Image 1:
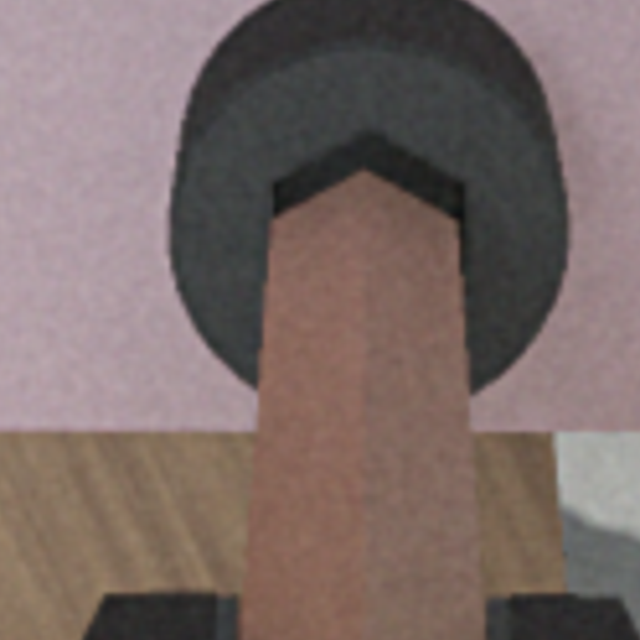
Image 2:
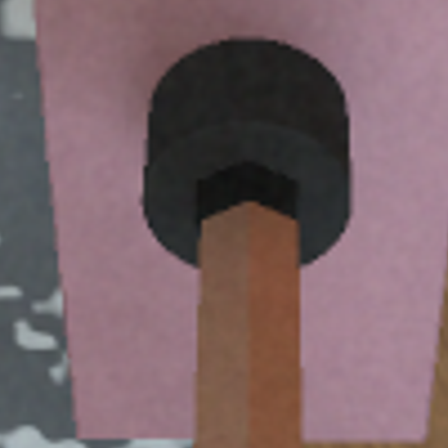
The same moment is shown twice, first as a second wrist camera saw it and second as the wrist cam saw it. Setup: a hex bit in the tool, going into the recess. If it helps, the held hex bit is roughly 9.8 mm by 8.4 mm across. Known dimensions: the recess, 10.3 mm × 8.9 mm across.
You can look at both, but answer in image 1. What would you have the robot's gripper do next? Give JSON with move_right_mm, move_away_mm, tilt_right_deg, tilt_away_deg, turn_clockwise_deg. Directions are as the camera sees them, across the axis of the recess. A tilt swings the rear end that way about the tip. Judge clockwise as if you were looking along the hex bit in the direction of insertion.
{"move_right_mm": 0.2, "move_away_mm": 0.0, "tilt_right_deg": 0, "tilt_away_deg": 0, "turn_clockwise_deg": 0}
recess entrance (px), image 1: [368, 238]
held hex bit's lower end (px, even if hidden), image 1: [364, 267]
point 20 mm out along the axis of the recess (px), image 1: [371, 391]
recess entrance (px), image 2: [247, 205]
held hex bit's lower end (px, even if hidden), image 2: [249, 237]
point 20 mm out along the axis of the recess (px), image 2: [244, 367]
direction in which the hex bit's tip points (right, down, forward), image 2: [0.00, -0.77, 0.63]
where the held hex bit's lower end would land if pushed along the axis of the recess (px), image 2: [249, 205]
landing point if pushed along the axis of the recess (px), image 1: [363, 237]
